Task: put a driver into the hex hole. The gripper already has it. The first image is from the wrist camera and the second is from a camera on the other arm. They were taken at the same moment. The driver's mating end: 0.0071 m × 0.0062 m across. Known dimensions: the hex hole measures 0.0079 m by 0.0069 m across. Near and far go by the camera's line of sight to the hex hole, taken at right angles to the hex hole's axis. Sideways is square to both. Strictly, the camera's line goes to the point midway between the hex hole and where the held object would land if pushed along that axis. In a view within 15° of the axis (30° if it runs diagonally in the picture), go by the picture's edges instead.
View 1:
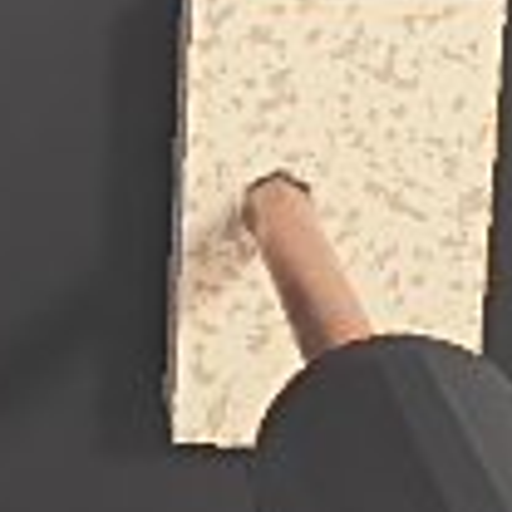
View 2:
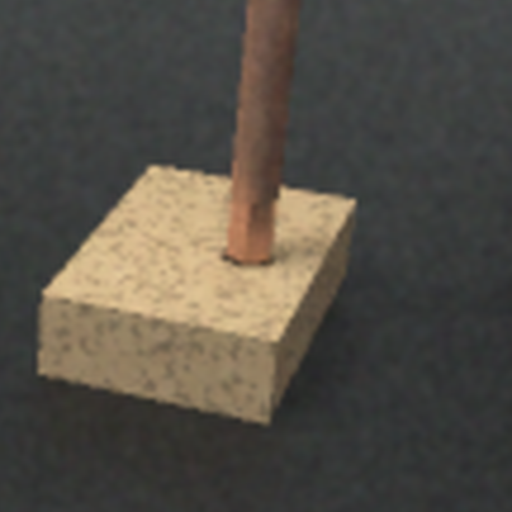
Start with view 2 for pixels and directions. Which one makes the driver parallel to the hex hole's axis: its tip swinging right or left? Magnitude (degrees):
0°
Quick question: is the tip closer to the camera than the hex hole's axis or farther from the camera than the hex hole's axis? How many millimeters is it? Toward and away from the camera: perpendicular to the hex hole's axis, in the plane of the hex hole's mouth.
0.0 mm
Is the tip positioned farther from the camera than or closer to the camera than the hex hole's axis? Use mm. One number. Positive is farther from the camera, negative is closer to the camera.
0.0
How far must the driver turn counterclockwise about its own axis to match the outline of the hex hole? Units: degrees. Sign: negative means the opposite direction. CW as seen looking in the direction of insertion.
-1
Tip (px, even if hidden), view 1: (276, 207)
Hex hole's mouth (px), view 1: (276, 206)
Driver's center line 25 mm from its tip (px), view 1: (309, 279)
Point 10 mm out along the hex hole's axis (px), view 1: (288, 236)
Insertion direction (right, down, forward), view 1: [0.00, -0.20, 0.98]
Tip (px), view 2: (249, 255)
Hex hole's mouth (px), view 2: (248, 256)
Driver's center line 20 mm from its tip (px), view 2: (261, 130)
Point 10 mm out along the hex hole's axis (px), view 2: (255, 195)
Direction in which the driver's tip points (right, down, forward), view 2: [0.01, 0.88, 0.48]
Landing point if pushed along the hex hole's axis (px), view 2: (248, 256)
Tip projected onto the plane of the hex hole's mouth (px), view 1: (276, 206)
